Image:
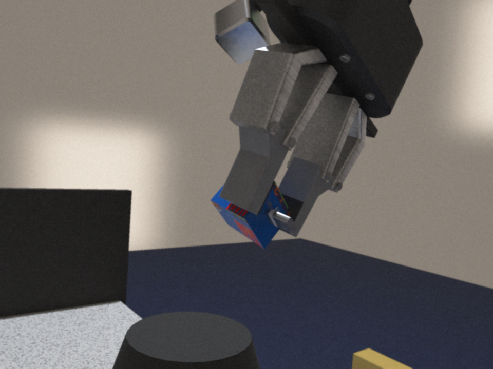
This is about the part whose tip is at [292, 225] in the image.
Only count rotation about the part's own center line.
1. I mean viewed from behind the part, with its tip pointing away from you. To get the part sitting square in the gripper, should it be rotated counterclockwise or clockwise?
Clockwise
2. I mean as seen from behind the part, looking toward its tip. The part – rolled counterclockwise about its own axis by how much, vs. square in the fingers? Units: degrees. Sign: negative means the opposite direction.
18.9
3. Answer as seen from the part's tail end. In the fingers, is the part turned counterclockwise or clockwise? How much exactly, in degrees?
18.9° counterclockwise
